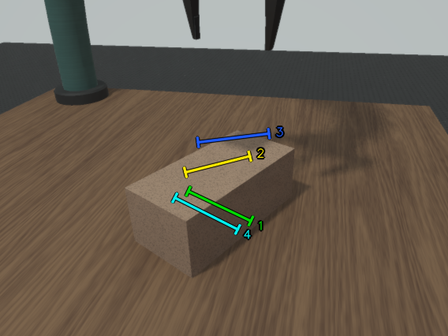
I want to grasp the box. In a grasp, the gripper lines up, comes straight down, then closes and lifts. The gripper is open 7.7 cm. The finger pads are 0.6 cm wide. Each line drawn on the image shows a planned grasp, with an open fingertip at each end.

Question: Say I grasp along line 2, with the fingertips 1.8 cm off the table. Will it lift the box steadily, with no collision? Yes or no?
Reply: No
